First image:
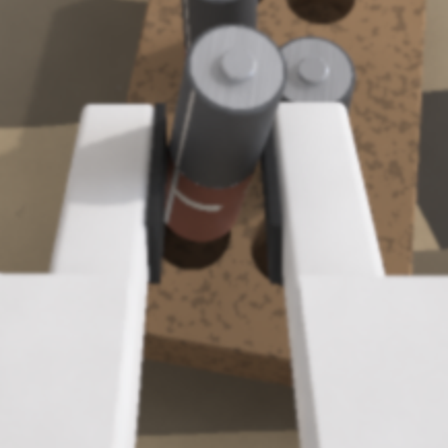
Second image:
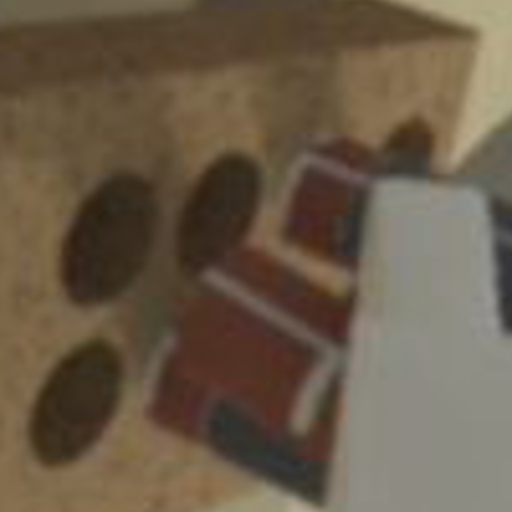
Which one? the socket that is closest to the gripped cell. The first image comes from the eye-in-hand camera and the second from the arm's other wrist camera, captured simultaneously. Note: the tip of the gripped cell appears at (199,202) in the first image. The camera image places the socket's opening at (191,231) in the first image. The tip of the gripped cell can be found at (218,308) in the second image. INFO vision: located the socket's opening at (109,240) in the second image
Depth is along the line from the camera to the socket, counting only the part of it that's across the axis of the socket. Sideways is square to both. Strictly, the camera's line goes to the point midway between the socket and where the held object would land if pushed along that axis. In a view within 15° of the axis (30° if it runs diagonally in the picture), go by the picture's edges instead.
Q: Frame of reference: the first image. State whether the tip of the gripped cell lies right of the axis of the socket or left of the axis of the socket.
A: right

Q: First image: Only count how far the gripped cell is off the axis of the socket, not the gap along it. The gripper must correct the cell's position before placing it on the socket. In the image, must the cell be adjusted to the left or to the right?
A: To the left

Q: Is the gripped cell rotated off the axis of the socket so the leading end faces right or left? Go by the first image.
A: left

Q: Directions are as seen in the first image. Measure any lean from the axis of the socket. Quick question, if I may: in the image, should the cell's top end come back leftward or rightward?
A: It should come back 7° leftward.

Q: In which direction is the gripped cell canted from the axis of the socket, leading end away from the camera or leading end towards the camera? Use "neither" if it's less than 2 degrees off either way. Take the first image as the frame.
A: neither
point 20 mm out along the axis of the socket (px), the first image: (187,191)
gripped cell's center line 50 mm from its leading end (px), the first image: (236,67)
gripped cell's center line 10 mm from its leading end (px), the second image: (299,358)
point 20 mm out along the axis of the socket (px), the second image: (266,315)
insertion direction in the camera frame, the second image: [-0.77, -0.30, 0.56]
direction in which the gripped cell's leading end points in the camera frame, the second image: [-0.76, -0.42, 0.50]
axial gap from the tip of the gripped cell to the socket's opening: 14.2 mm
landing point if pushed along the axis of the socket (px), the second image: (109,255)
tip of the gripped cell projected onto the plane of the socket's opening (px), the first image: (200,230)

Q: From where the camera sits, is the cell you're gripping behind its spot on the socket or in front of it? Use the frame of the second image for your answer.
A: Behind

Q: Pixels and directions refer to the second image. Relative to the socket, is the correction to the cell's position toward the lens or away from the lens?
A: Toward the lens
